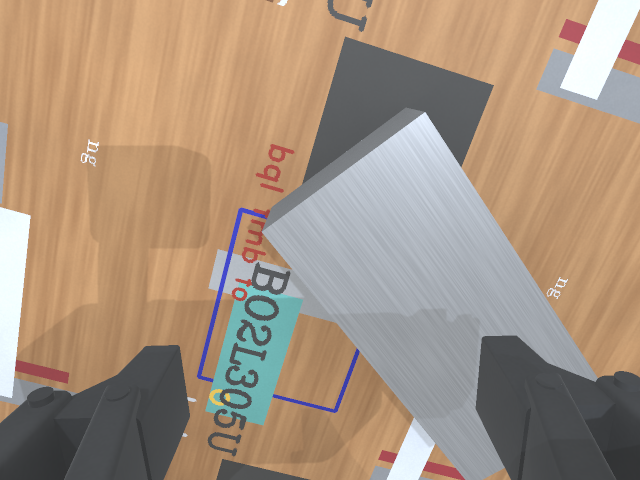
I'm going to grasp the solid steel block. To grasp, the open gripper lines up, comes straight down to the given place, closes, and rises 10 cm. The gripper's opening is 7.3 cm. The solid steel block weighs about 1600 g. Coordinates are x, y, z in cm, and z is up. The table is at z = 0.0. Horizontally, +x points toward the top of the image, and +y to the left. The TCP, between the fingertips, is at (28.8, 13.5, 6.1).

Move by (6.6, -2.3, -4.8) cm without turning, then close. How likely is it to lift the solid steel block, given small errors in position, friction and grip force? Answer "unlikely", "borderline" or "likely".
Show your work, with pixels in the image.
Open fingertips: (286, 101) and (528, 92)
Their height above the table: 1.3 cm
Way in: clear.
The fingers overlap it by 1.6 cm from their tips.
They meet a corner or a slope.
That's too steep for friction to hold.
Answer: unlikely

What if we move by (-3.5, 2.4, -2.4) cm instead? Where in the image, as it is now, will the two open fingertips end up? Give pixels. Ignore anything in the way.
(142, 428) and (368, 423)

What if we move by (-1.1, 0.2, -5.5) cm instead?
(223, 315) and (420, 309)

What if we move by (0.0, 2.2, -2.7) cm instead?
(137, 329) and (376, 322)

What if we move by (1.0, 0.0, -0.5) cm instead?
(187, 335) and (475, 327)
